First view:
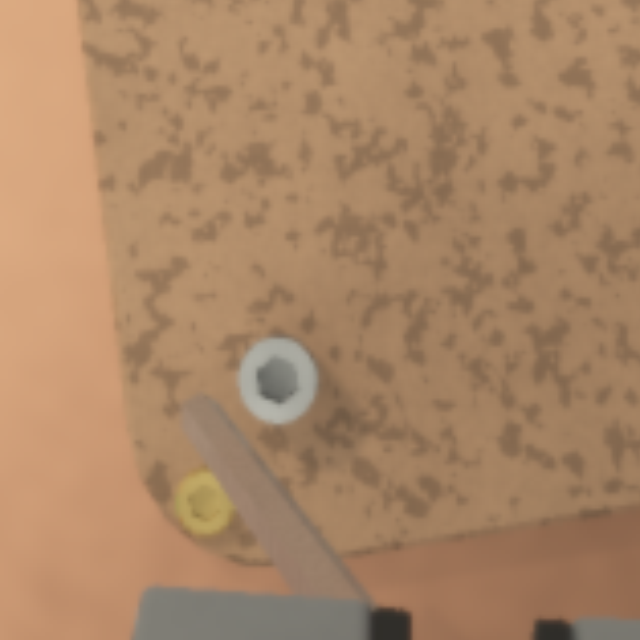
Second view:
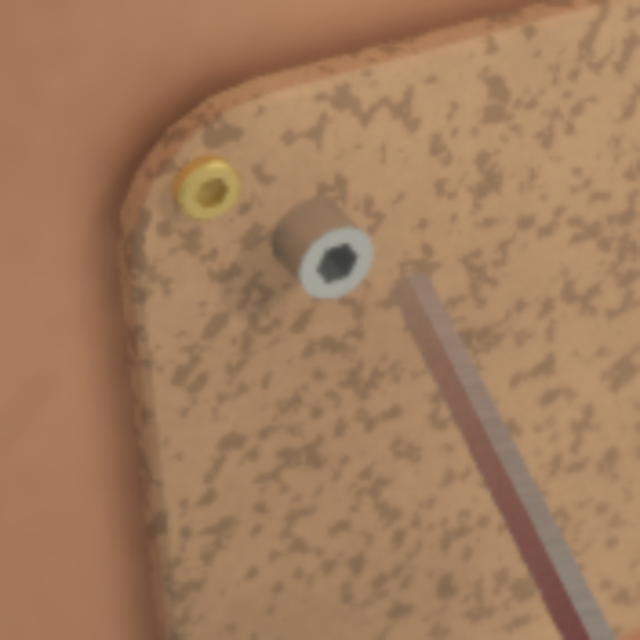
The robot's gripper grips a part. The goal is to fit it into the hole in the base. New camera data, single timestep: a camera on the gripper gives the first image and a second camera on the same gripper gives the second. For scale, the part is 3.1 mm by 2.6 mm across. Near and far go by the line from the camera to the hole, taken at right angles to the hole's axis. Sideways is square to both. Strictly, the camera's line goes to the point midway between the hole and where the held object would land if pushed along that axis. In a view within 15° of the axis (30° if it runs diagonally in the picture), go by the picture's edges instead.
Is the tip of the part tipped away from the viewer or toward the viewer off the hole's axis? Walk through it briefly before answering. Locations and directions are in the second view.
If it were straight, the part would be seen about 45° from end-on
It's seen about 52° from end-on
Its rear end leans 52 - 45 = 7° away from the viewer, so its tip points toward the viewer
=> Toward
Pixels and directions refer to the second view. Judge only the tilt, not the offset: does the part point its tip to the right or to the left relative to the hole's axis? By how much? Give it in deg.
14 degrees right
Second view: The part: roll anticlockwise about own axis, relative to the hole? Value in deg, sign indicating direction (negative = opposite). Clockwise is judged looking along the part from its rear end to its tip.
-12
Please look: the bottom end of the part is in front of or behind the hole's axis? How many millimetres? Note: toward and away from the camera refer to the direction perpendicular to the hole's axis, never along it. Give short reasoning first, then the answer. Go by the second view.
Tip at (410, 286), hole at (337, 263)
Gap along the axis ≈ 11.7 mm
Pushed straight in, it lands at (329, 205)
Its miss has a component of 47.6 px toward the viewer
Scale that way ≈ 10.32 px/mm
Offset = 47.6 / 10.32 = 4.6 mm
=> 4.6 mm in front
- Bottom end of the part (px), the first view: (199, 414)
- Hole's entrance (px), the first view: (277, 380)
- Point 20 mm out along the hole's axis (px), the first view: (266, 406)
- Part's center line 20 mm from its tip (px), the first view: (253, 488)
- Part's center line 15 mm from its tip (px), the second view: (495, 455)
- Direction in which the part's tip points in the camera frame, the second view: [-0.46, -0.63, 0.63]
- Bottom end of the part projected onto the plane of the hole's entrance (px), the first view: (210, 398)
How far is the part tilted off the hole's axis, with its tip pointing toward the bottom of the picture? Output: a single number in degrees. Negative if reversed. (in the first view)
-6
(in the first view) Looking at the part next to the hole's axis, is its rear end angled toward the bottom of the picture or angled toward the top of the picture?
Down
